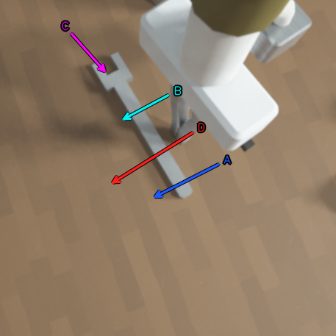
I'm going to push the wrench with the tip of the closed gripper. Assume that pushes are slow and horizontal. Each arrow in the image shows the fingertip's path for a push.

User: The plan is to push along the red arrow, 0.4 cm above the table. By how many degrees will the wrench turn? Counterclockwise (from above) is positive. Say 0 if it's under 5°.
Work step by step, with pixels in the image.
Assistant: The push goes from (192, 132) to (113, 182).
In the image, it goes mostly left.
The center of mass is at (140, 119).
The push's line passes below the center of mass.
Pushing left, below the center of mass, turns it clockwise.
Answer: -41
